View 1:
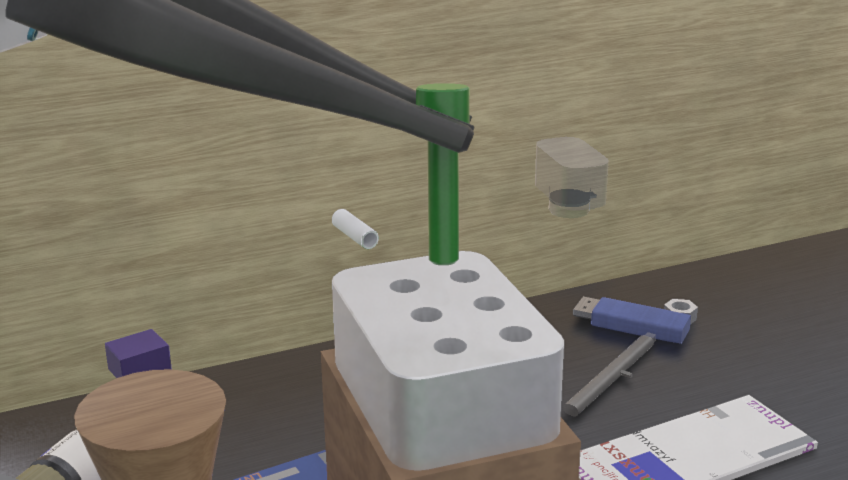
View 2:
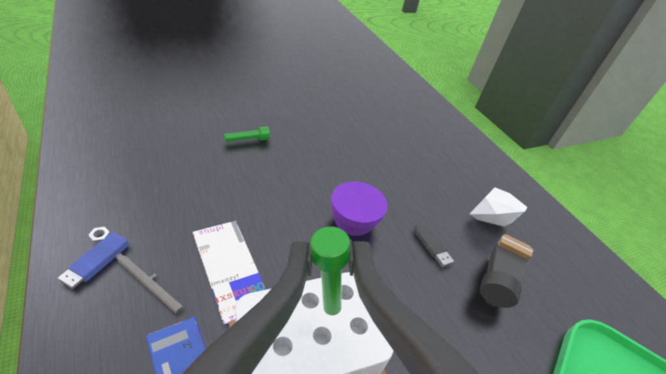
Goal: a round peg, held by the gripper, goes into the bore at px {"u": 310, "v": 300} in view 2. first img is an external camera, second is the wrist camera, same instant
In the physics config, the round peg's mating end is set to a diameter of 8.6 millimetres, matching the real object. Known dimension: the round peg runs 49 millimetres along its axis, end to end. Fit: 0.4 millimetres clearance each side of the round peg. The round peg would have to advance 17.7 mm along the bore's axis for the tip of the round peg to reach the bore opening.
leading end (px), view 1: [443, 262]
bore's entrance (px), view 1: [489, 303]
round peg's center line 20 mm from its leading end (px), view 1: [443, 192]
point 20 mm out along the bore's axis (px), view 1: [490, 241]
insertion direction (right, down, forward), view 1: [0.01, 0.91, 0.41]
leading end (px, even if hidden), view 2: [332, 308]
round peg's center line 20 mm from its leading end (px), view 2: [331, 284]
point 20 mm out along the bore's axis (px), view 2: [315, 278]
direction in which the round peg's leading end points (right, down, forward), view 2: [0.02, 0.72, 0.70]
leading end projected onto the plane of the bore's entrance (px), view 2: [326, 326]
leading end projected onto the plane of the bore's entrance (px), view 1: [443, 318]

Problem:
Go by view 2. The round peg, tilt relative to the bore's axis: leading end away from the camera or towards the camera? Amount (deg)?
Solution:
2° away

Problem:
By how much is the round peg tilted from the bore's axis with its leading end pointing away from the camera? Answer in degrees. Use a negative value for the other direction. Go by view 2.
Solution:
2

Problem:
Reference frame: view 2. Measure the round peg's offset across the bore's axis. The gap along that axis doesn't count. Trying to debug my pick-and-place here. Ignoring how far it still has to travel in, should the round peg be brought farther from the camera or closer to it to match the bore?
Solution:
Farther

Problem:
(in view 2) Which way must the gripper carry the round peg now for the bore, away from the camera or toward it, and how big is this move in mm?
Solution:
Away from the camera, 11.3 mm.

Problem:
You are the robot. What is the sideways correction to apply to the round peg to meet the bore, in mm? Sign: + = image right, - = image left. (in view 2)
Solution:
-11.4 mm

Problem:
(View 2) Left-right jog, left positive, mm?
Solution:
11.4 mm

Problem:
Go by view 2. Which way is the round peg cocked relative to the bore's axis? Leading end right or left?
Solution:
right

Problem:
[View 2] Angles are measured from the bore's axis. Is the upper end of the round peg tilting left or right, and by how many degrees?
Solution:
Left, 10 degrees

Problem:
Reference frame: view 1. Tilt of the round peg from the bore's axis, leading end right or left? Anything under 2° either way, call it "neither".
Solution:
neither

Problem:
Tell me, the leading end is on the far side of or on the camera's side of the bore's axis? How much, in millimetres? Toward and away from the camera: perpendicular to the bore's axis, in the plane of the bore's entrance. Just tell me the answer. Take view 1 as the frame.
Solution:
9.3 mm to the camera's side

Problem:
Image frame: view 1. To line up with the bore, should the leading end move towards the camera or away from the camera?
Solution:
away
